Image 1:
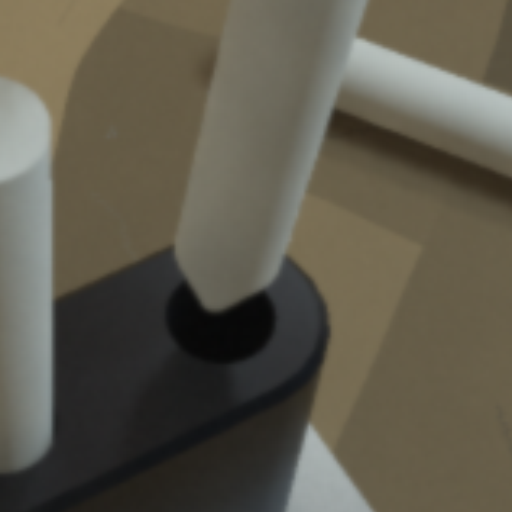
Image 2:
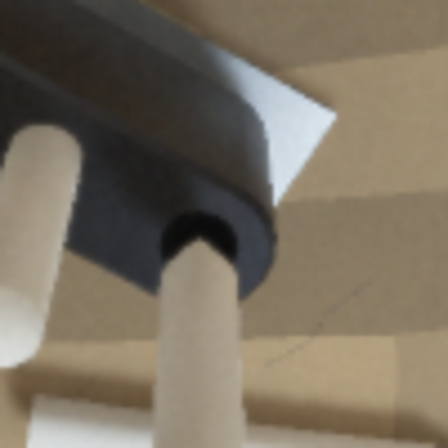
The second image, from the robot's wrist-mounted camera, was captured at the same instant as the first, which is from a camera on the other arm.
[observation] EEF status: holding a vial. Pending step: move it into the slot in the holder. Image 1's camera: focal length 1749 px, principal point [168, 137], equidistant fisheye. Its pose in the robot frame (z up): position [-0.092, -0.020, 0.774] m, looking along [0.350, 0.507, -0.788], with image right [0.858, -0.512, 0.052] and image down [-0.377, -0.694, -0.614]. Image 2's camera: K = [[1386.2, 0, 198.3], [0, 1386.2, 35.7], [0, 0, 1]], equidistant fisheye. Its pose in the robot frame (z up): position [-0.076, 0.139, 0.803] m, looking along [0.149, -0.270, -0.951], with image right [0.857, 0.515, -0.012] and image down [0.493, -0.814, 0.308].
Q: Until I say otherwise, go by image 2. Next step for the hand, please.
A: Swing the vial's rear end 4° towards the camera, pivoting on its leading end. Shift the vial 1.0 mm away from the camera. Then slide it straight in.
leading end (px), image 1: [214, 300]
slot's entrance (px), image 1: [220, 316]
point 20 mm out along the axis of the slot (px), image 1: [236, 207]
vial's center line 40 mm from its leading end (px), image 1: [280, 63]
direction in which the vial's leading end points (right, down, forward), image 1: [-0.12, 0.59, 0.80]
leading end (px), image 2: [198, 248]
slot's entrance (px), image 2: [199, 247]
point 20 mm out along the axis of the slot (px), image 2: [197, 312]
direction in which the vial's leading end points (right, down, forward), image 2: [0.00, -0.38, 0.93]
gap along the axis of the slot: 2.4 mm
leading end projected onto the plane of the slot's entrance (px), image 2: [199, 241]
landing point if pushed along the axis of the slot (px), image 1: [212, 312]
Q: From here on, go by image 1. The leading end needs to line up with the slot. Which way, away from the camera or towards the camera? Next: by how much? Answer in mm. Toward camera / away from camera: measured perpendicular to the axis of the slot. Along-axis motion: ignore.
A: towards, 0.3 mm
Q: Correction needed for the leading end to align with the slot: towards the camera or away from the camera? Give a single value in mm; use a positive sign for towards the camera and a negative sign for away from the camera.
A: 0.3
